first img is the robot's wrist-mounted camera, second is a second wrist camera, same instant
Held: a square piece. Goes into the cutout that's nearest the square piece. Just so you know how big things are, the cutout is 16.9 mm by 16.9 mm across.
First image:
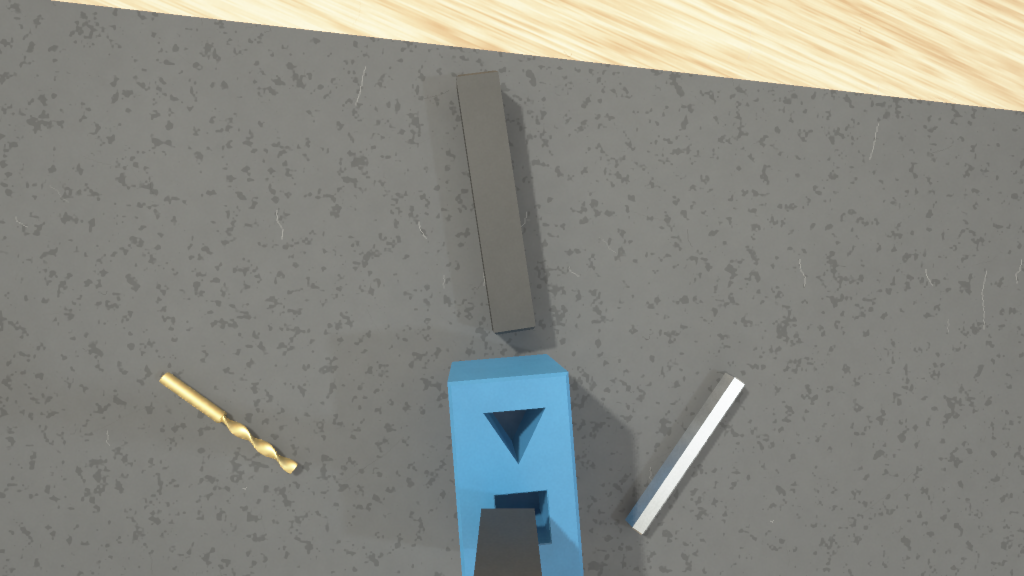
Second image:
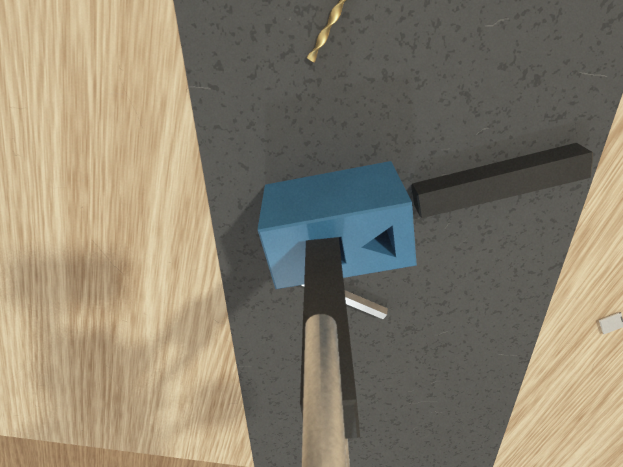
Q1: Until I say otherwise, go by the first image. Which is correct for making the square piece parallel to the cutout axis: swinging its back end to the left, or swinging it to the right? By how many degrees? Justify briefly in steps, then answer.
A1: Leading end at (507, 533)
20 mm back along its center line: (507, 563)
If it were straight, that would be at (512, 561)
The difference has a component of 4.9 px to the left
At about 3.62 px/mm, that's 4.9 / 3.62 = 1.4 mm
Its back end leans asin(1.4 / 20) = 4° that way, so its leading end points to the right
Answer: 4° right
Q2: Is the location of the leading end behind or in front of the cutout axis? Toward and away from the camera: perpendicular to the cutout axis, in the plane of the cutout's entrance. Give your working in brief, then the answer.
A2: The first image: leading end at (507, 533), cutout at (522, 519)
The second image: leading end at (323, 251), cutout at (327, 253)
Let g be the gap along the axis, d the offset away from the first image's camera, and s the offset to the right in the first image
s ≈ -5.4 mm
In the first image it looks 2.8 mm out along the axis: 0.36 g + 0.93 d + 0.03 s = 2.8
In the second image it looks -0.9 mm out along the axis: 0.55 g + 0.17 d + 0.81 s = -0.9
Solving: g = 6.1 mm, d = 0.8 mm
Answer: behind
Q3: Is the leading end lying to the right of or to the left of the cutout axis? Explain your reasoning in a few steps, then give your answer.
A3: Leading end at (507, 533), cutout at (522, 519)
Gap along the axis ≈ 6.2 mm
Pushed straight in, it lands at (506, 525)
Its miss has a component of 17.1 px to the left
Scale that way ≈ 3.13 px/mm
Offset = 17.1 / 3.13 = 5.5 mm
Answer: left
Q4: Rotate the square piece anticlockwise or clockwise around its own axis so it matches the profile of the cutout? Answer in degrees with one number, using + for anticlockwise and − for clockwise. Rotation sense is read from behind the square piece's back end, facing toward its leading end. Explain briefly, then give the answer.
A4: Across its leading end, its midline runs from (484, 533) to (531, 533)
Matched to the cutout, that would run from (484, 535) to (531, 531)
So it's rolled about 4° clockwise
Answer: 4
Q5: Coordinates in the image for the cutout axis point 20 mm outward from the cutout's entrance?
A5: (528, 545)
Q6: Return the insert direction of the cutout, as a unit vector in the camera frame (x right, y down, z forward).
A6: [-0.07, 0.00, 1.00]
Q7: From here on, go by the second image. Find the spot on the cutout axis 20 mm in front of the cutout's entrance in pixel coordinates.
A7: (330, 276)
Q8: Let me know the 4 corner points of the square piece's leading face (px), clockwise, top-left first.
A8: (308, 240), (336, 238), (339, 262), (311, 265)
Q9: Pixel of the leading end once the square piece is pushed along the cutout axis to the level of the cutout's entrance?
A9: (323, 245)
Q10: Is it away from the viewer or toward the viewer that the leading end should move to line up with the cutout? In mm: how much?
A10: 5.2 mm away
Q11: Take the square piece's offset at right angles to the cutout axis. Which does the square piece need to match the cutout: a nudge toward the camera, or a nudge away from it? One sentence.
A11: It needs a nudge away from the camera.
